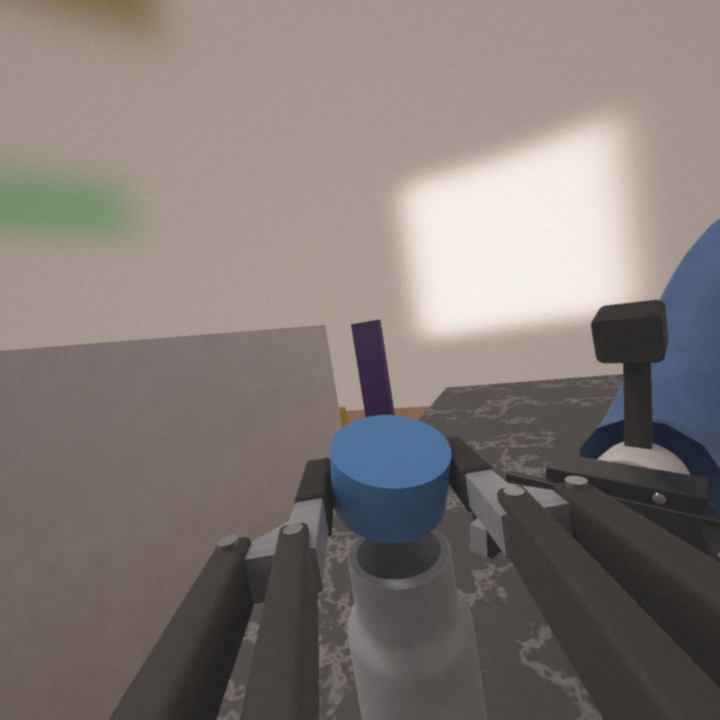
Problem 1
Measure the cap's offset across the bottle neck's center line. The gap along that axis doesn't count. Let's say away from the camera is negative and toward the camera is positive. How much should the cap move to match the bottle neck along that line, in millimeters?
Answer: +7.6 mm
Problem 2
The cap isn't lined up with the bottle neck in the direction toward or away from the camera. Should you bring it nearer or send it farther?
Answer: Nearer
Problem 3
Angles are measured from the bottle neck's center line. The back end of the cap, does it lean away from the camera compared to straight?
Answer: No
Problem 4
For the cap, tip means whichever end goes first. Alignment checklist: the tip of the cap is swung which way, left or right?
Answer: left
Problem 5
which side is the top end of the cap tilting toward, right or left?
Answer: right
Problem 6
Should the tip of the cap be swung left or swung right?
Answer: It should be swung right.
